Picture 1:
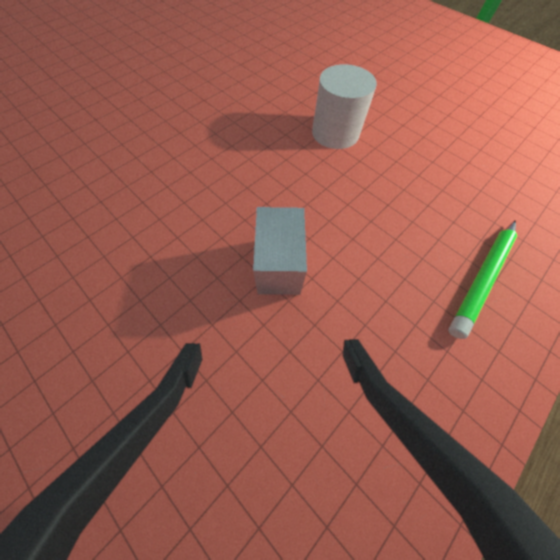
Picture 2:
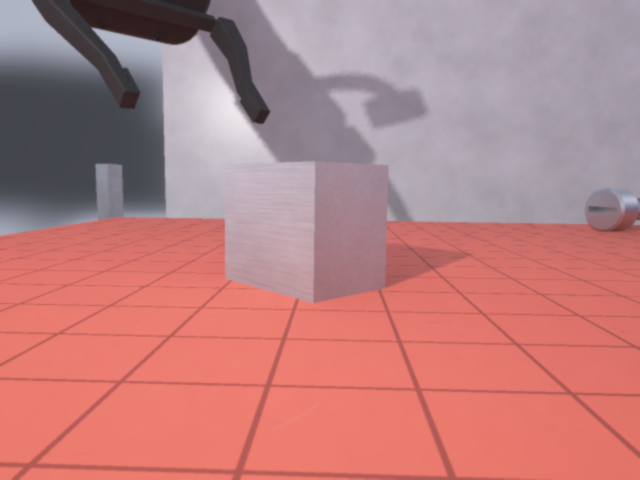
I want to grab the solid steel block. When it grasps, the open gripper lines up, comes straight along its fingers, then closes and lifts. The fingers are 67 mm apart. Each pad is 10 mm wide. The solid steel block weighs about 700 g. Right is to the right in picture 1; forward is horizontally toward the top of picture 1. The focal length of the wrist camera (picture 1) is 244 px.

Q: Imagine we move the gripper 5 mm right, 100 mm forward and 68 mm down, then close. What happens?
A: It's held firmly, and lifts cleanly.

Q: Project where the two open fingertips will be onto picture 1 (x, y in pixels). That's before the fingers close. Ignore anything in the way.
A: (242, 245) and (317, 244)

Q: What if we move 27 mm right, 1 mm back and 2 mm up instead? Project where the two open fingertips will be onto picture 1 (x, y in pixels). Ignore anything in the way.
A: (259, 352) and (400, 349)

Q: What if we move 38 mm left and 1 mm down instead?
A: (121, 351) and (263, 347)

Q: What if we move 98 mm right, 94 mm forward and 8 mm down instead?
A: (371, 205) and (470, 205)

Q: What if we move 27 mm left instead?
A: (144, 350) and (287, 347)
